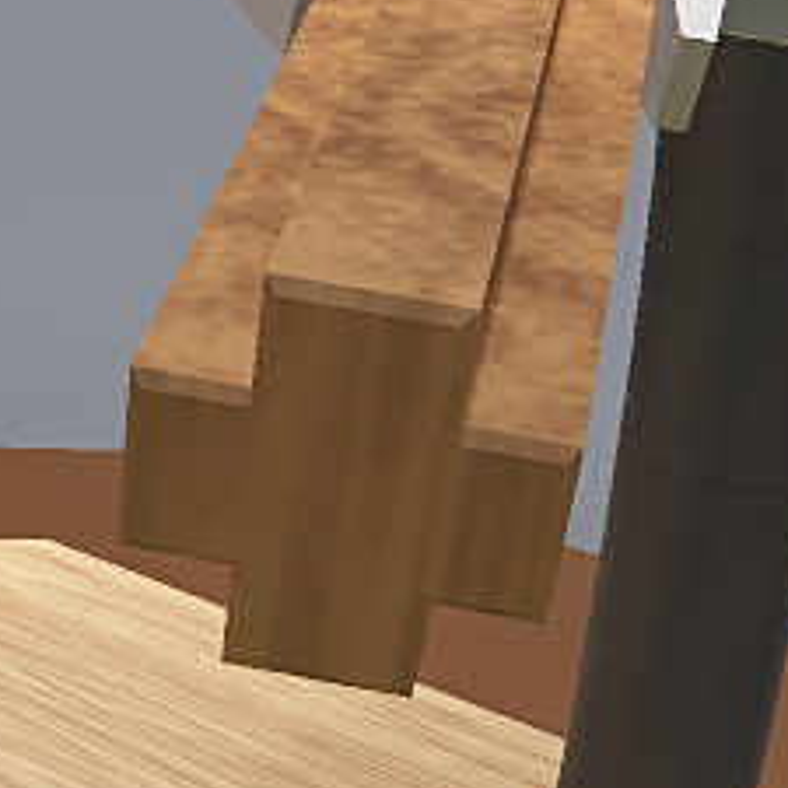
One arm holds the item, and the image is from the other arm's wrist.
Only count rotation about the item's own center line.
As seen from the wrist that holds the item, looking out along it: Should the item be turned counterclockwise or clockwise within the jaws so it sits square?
Counterclockwise
